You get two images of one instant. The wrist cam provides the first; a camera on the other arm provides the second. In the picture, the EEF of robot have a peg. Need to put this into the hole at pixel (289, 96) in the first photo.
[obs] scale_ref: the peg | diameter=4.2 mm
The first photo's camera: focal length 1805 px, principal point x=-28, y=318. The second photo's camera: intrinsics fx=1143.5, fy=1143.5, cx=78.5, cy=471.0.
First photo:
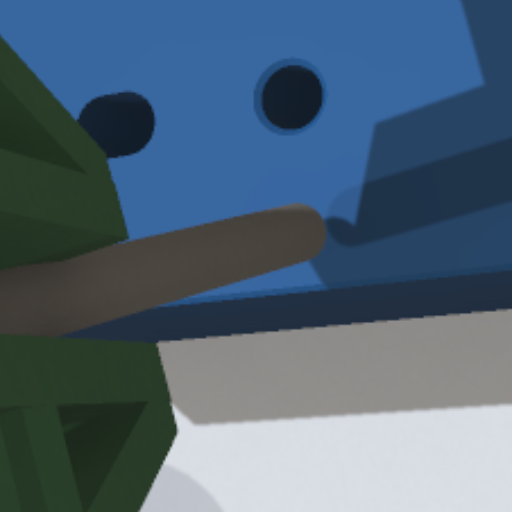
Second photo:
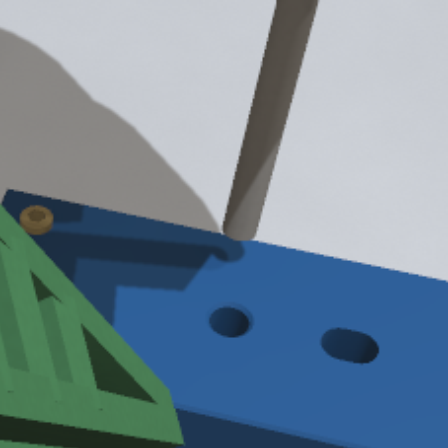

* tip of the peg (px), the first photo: x=298, y=232
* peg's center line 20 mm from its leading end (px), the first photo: x=174, y=265
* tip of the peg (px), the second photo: x=239, y=230
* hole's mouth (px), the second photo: x=229, y=319
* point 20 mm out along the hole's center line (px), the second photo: x=257, y=191
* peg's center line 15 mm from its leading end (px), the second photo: x=267, y=120
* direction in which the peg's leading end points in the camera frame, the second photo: [-0.11, 0.68, 0.73]
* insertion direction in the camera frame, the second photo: [-0.04, 0.57, 0.82]
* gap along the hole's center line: 4.3 mm
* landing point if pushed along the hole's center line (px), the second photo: x=233, y=256
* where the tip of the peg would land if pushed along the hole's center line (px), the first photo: x=319, y=236
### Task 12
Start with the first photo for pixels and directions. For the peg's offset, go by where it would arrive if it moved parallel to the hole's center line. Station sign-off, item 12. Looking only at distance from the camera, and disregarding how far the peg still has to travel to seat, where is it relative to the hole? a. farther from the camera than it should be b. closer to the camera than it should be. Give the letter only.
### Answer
b
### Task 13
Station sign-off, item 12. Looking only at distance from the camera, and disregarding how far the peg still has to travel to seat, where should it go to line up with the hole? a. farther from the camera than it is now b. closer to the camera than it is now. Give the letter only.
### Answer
a
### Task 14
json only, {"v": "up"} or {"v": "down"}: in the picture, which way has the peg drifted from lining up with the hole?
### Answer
{"v": "down"}
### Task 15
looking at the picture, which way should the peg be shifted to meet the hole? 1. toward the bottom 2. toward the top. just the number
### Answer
2
